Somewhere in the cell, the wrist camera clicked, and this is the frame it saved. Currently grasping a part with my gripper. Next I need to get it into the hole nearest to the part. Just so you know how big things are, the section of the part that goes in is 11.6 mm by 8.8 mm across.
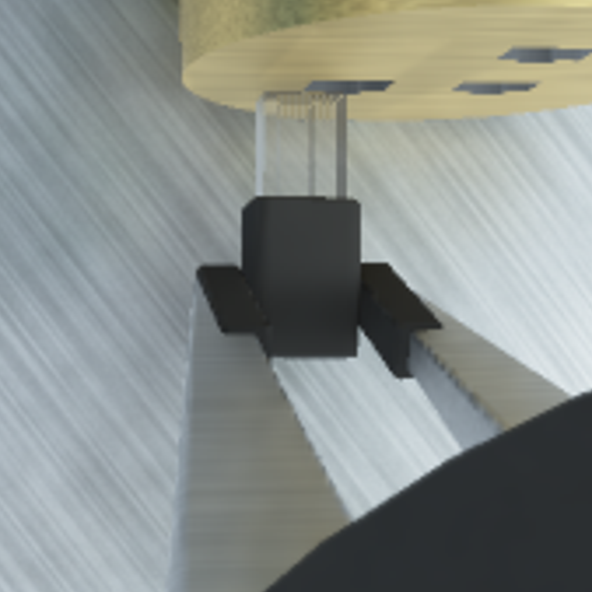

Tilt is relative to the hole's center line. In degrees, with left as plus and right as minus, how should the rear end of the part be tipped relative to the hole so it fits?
-2°

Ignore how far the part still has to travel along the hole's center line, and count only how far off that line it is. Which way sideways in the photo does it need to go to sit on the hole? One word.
right
